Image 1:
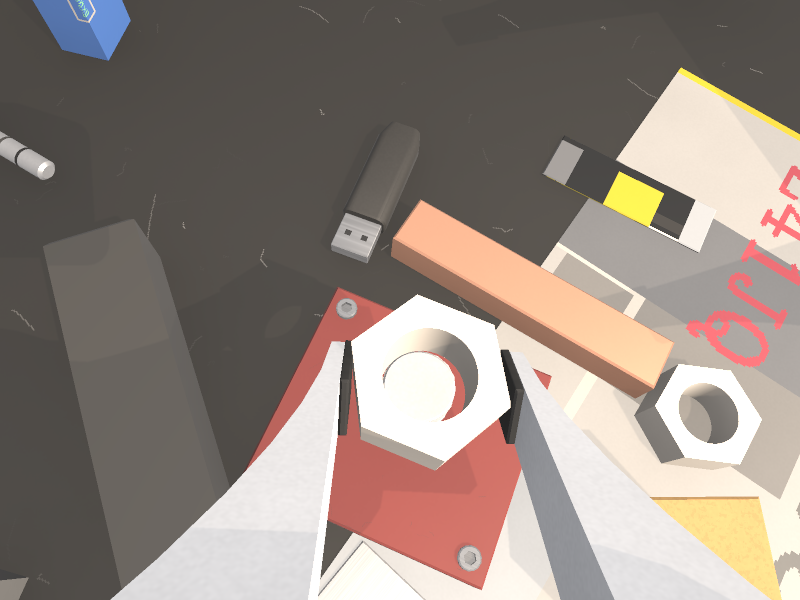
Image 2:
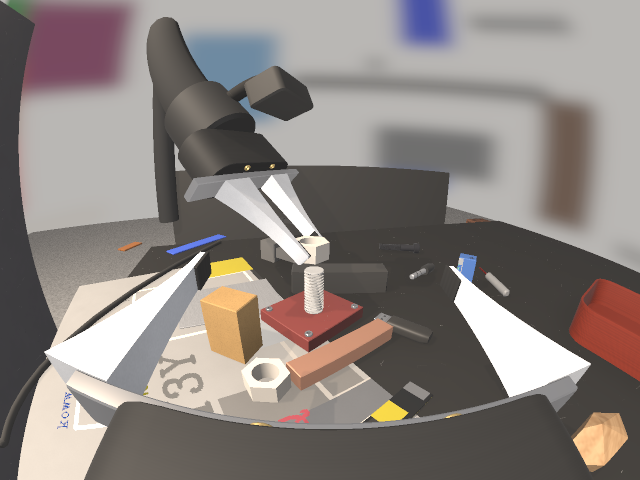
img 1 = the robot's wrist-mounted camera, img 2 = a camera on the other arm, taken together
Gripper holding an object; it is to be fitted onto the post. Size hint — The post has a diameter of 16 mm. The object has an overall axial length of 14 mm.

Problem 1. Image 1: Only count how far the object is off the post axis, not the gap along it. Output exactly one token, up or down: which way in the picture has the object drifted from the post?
down
